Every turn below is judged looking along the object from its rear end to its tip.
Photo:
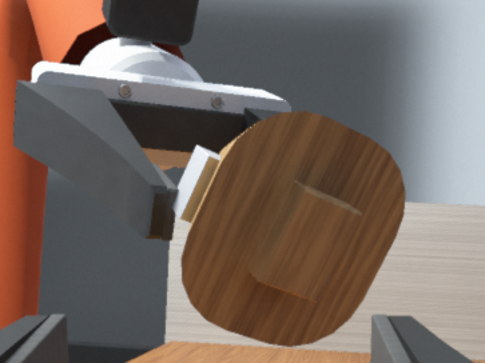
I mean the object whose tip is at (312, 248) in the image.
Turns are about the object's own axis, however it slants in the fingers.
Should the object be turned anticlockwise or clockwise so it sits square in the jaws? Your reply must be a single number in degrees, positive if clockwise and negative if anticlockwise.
17
